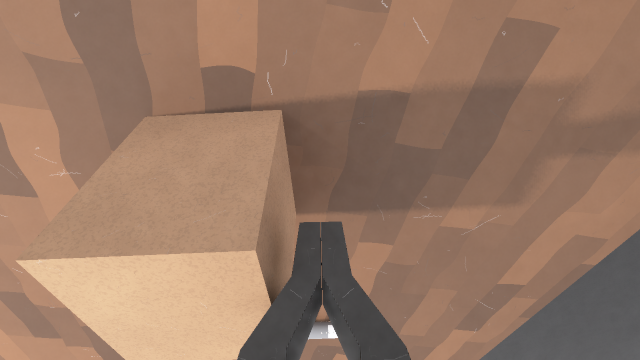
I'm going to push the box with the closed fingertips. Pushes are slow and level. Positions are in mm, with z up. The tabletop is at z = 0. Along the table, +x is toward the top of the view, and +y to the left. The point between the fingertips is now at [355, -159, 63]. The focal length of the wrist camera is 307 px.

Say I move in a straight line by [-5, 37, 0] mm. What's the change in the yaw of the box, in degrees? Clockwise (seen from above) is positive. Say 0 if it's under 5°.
0
